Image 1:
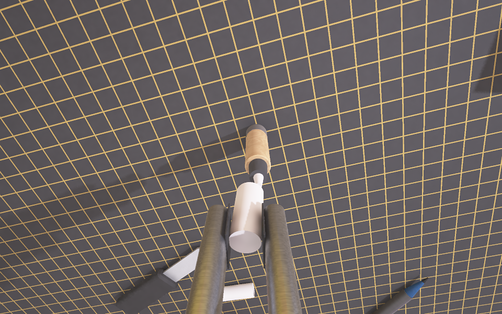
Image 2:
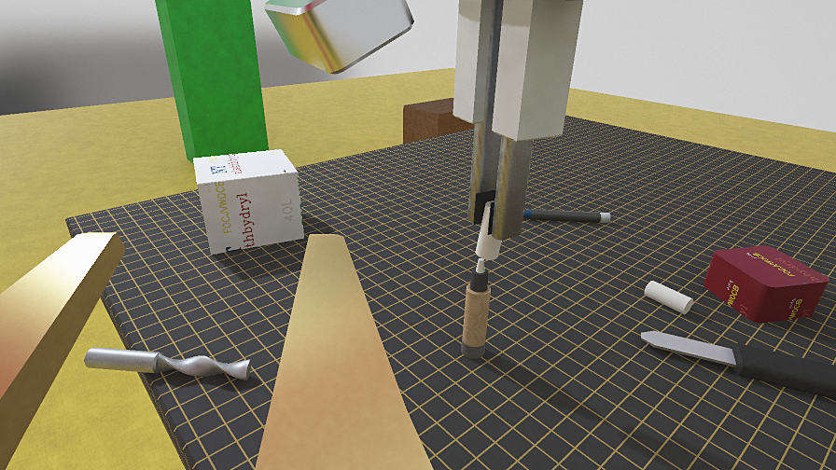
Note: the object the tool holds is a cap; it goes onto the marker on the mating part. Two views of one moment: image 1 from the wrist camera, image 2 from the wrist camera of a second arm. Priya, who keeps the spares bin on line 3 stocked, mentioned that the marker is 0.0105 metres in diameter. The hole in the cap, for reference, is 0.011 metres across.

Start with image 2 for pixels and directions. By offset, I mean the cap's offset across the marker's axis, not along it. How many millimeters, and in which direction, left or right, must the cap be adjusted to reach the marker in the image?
3 mm, left
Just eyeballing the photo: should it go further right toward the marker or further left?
It should go further left.
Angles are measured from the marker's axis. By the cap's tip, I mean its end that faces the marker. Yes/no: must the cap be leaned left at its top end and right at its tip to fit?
yes
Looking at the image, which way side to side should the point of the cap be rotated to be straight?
Right
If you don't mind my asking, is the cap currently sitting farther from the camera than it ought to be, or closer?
closer
